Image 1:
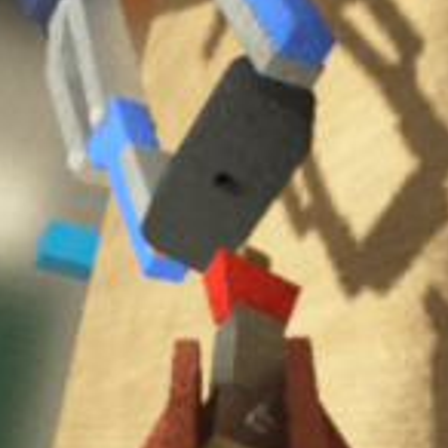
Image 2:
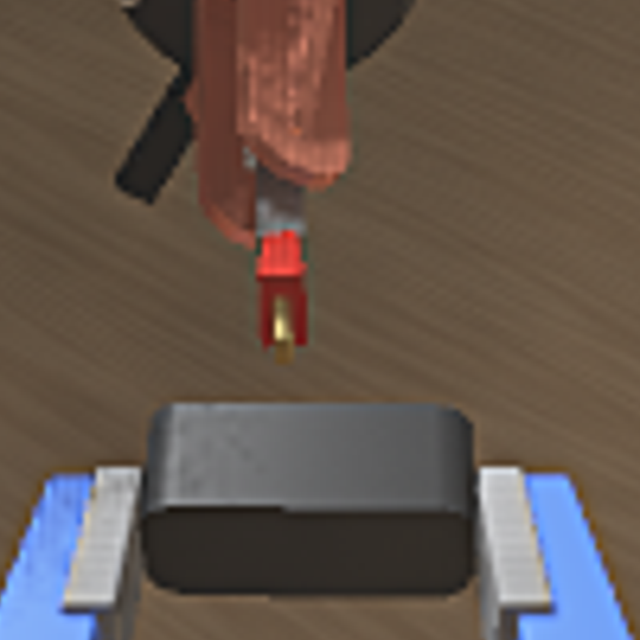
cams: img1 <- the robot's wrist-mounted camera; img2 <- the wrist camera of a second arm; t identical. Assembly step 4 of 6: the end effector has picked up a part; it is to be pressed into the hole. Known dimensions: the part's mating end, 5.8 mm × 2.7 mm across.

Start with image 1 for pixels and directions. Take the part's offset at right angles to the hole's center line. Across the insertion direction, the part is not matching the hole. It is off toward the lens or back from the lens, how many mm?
Toward the lens, 1.3 mm.
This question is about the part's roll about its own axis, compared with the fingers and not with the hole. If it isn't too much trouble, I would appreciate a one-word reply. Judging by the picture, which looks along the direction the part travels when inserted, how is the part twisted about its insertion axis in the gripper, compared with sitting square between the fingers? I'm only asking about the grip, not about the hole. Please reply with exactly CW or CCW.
CW
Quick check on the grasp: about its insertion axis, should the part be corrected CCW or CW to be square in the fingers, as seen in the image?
CCW
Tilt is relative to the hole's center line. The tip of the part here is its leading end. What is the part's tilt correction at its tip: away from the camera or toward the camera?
The tip needs 2.0° toward the camera.
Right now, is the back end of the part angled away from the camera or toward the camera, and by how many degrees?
Toward the camera, 2.0 degrees
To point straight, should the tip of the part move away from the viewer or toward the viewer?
toward
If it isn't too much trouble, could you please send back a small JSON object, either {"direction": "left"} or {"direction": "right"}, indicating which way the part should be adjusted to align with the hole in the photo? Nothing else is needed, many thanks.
{"direction": "left"}
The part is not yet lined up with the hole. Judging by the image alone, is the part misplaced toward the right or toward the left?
Toward the right
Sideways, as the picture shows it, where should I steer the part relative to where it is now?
Further left
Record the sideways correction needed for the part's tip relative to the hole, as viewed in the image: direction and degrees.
Right, 4.1°
